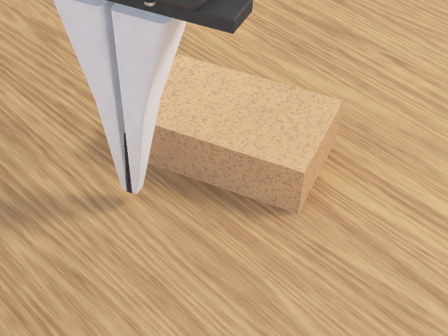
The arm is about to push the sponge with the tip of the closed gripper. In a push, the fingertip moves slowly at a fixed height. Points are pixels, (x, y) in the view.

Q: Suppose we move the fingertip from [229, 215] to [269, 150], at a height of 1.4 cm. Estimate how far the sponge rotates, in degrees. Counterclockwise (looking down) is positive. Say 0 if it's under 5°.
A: 18
